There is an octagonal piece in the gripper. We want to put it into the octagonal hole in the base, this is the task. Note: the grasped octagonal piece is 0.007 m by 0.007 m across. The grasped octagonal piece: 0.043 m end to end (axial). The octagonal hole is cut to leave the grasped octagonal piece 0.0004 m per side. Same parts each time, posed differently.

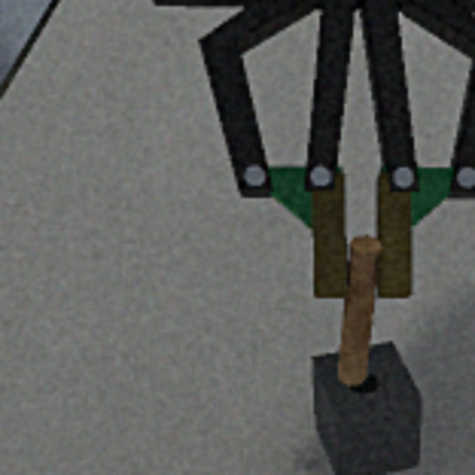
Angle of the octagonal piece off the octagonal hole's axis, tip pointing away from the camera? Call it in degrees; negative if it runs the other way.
3

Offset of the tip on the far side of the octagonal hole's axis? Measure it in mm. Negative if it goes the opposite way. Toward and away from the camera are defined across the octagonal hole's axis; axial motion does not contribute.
0.9

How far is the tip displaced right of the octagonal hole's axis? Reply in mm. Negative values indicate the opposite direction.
-3.2

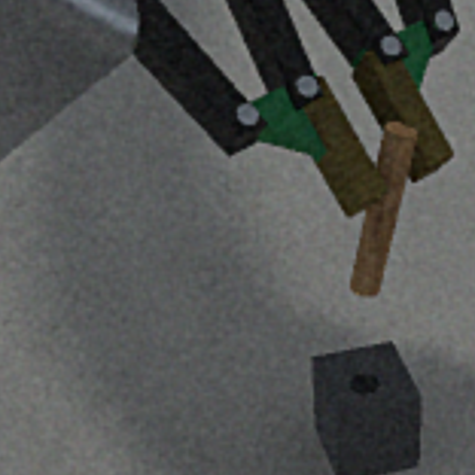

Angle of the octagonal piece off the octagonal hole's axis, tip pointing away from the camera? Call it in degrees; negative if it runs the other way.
-4

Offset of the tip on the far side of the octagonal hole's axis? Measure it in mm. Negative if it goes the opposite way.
2.7

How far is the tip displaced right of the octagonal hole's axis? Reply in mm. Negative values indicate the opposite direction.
0.2

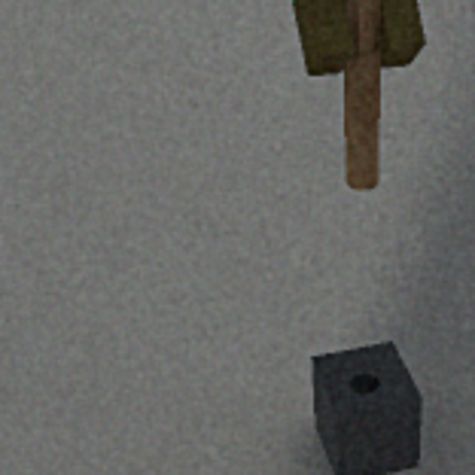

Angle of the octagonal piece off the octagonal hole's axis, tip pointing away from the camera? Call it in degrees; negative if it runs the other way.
0

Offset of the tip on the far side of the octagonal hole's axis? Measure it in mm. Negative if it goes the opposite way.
0.0

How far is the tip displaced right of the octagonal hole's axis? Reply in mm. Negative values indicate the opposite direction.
0.0

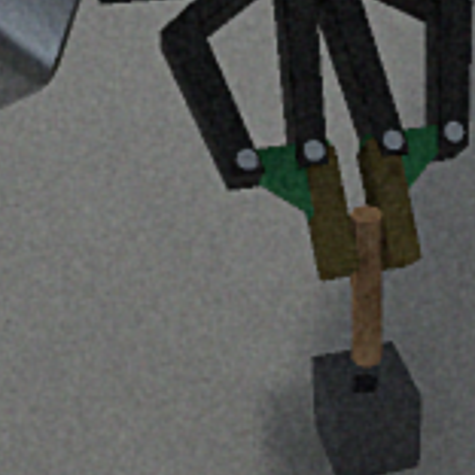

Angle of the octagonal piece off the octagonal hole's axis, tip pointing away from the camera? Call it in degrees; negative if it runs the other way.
0

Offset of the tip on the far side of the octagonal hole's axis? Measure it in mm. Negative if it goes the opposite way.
-1.7

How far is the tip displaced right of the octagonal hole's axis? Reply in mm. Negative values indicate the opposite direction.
0.8
